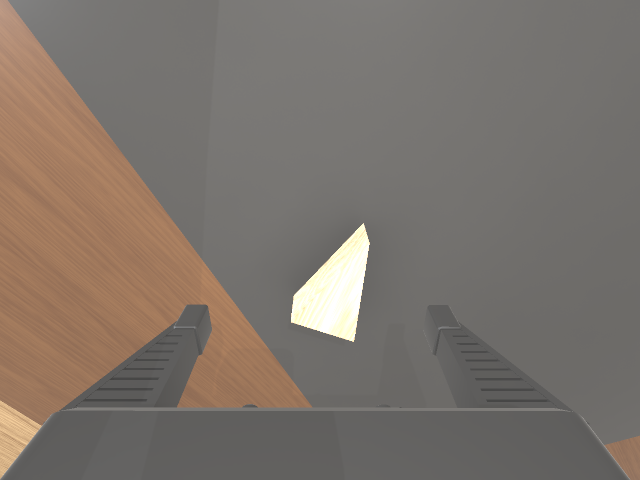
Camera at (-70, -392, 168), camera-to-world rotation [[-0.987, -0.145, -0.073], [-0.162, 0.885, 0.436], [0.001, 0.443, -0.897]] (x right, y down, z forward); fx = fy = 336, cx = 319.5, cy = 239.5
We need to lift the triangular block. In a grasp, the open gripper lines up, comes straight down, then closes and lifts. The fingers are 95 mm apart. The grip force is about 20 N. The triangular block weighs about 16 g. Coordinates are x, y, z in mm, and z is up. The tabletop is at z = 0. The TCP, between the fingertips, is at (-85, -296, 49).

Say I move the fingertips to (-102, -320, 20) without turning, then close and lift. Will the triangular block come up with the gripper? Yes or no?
Yes

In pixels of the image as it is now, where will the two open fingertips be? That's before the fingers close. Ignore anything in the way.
(262, 245) and (454, 245)
